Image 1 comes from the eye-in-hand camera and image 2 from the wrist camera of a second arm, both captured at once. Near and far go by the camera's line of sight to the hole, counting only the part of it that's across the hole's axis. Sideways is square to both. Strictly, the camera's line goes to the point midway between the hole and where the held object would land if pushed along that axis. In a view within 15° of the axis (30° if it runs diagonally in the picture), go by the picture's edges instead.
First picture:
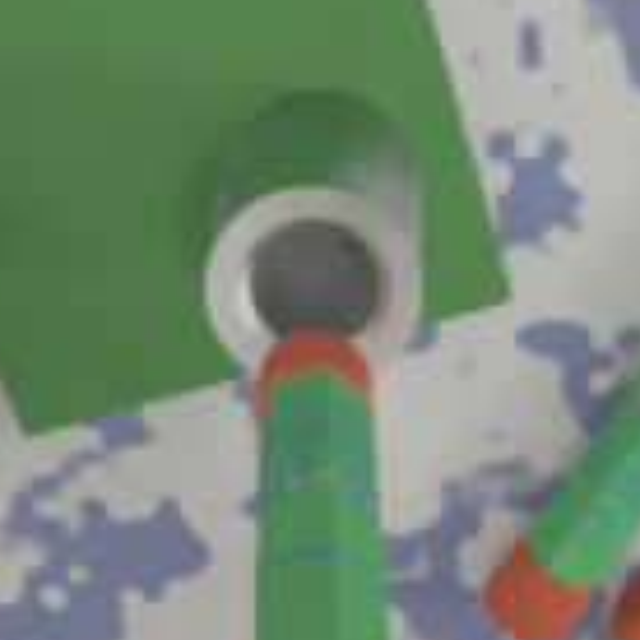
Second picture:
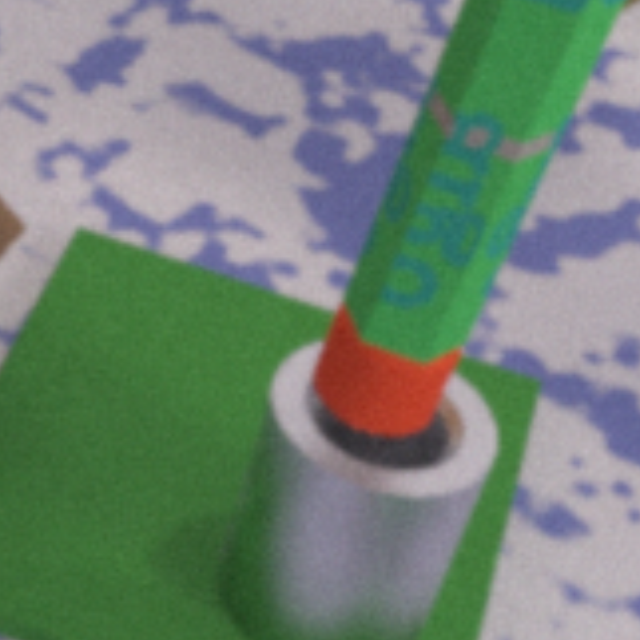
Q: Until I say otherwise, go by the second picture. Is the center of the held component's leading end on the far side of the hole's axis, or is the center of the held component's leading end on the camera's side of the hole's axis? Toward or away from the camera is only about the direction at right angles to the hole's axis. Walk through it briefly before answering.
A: The second picture: leading end at [369, 399], hole at [383, 413]
The first picture: leading end at [314, 381], hole at [314, 293]
Let g be the gap along the axis, d the offset away from the second picture's camera, and s the offset to the right in the second picture
s ≈ -1.6 mm
In the second picture it looks 0.8 mm out along the axis: 0.75 g + 0.66 d = 0.8
In the first picture it looks 8.0 mm out along the axis: 0.4 g - 0.85 d - 0.33 s = 8.0
Solving: g = 6.2 mm, d = -5.9 mm
=> Camera's side
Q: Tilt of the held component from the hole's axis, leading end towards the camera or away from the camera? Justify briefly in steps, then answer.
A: Leading end at [369, 399]
30 mm back along its center line: [484, 134]
If it were straight, that would be at [461, 136]
The difference has a component of 9.2 px away from the camera
At about 6.91 px/mm, that's 9.2 / 6.91 = 1.3 mm
Its tail end leans asin(1.3 / 30) = 2° that way, so its leading end points towards the camera
=> Towards
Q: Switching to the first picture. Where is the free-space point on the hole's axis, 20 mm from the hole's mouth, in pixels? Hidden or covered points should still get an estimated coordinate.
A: [307, 386]
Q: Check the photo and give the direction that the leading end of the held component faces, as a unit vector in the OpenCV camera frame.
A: [-0.05, -0.57, 0.82]
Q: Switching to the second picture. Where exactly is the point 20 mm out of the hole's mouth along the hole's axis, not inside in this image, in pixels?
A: [441, 253]
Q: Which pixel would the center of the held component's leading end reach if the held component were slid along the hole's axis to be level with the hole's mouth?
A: [352, 447]
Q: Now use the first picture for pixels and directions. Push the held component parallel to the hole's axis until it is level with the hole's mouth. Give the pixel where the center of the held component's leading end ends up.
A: [316, 353]
